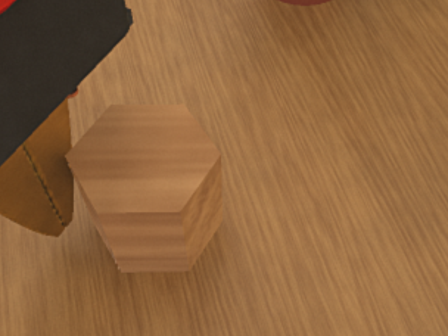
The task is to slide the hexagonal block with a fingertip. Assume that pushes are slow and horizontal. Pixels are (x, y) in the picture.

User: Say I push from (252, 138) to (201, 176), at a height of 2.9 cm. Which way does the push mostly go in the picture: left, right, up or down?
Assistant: left

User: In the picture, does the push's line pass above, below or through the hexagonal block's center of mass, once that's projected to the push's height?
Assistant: Below it

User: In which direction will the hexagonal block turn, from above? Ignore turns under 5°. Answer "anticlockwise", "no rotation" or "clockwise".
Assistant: clockwise
